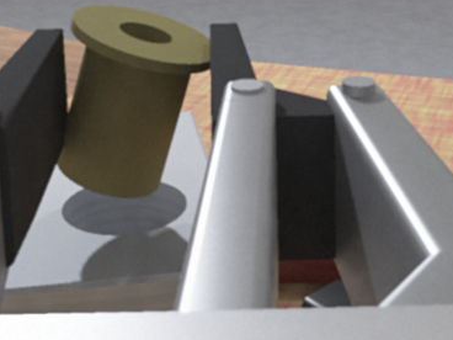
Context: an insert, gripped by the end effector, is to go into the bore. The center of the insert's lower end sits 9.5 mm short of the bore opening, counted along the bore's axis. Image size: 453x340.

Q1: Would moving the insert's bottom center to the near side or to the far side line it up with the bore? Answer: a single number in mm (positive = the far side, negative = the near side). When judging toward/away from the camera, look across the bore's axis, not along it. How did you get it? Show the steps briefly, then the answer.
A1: Bottom at (108, 169), bore at (124, 205)
Gap along the axis ≈ 9.5 mm
Pushed straight in, it lands at (111, 216)
Its miss has a component of 10.3 px to the near side
Scale that way ≈ 2.33 px/mm
Offset = 10.3 / 2.33 = 4.4 mm
Final answer: 4.4

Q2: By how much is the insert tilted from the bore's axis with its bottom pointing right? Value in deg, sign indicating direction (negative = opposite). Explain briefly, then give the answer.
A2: Bottom at (108, 169)
20 mm back along its center line: (135, 73)
If it were straight, that would be at (103, 68)
The difference has a component of 31.6 px right
At about 5.43 px/mm, that's 31.6 / 5.43 = 5.8 mm
Its top leans asin(5.8 / 20) = 17° that way, so its bottom points left
Final answer: -17

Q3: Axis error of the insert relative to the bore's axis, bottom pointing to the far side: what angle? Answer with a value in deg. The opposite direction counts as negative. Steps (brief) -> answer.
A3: If it were straight, the insert would be seen about 67° from end-on
It's seen about 64° from end-on
Its top leans 67 - 64 = 3° to the near side, so its bottom points to the far side
Final answer: 3
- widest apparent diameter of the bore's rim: 126 px
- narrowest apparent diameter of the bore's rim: 56 px
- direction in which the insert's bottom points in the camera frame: [-0.26, 0.94, 0.21]
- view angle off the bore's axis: 65°
